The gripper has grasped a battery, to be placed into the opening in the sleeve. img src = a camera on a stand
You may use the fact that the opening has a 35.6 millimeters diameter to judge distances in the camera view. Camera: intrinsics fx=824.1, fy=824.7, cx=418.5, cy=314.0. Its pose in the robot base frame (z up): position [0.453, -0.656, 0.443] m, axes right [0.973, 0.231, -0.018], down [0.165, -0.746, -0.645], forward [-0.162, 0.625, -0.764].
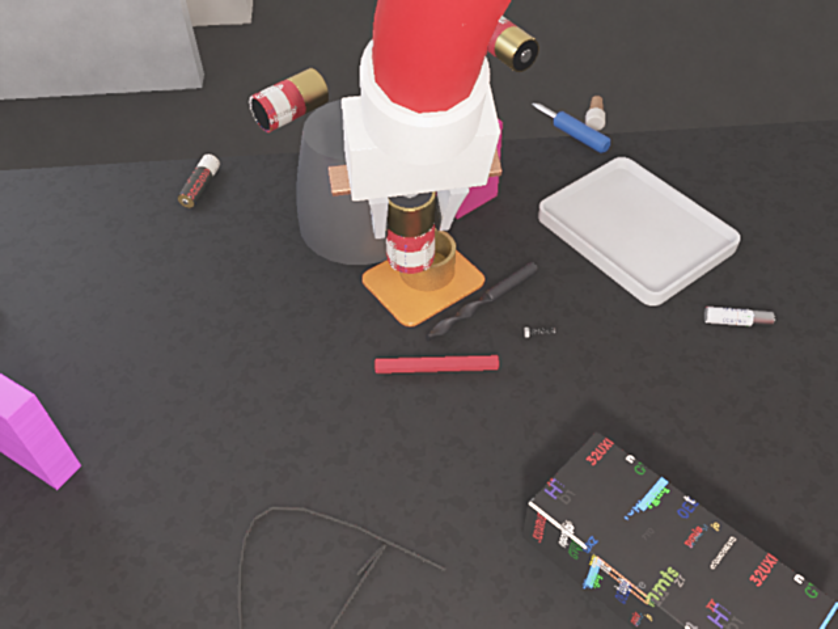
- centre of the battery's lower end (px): [410, 256]
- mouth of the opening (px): [426, 247]
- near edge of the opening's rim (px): [427, 265]
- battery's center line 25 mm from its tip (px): [410, 231]
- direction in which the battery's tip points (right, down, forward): [0.00, 0.62, 0.78]
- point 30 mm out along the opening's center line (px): [426, 216]
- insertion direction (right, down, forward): [0.02, 0.64, 0.76]
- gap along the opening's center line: 1.6 mm
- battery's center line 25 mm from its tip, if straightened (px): [409, 230]
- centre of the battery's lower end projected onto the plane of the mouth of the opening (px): [410, 258]

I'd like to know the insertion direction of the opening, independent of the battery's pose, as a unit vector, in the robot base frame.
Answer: [0.00, 0.00, -1.00]

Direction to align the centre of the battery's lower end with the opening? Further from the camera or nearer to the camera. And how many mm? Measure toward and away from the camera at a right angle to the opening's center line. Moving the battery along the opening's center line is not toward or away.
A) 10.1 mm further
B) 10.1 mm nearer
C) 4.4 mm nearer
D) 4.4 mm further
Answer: A

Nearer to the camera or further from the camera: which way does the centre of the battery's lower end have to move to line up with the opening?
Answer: further

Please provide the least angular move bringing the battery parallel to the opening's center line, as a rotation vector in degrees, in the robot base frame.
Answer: [-1, -1, 0]

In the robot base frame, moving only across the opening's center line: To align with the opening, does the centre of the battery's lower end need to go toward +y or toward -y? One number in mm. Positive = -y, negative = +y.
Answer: -12.7

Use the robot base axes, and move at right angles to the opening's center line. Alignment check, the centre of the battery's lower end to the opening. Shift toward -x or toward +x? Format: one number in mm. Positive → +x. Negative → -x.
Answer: 8.6
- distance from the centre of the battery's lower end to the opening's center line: 15.3 mm
